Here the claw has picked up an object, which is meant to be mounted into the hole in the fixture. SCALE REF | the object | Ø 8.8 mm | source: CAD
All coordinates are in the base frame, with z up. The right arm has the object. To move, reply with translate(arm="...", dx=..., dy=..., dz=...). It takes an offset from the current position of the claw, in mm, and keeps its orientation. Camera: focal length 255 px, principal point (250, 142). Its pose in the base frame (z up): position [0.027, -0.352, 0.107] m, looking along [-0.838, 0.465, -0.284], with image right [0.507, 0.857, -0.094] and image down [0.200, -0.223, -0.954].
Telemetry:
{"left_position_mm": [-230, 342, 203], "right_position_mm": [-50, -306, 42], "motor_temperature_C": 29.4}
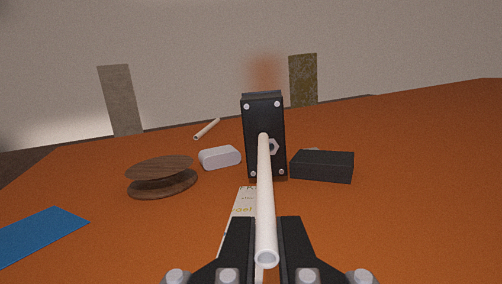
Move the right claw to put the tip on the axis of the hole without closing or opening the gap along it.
translate(arm="right", dx=3, dy=4, dz=-11)

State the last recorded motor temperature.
29.4 C
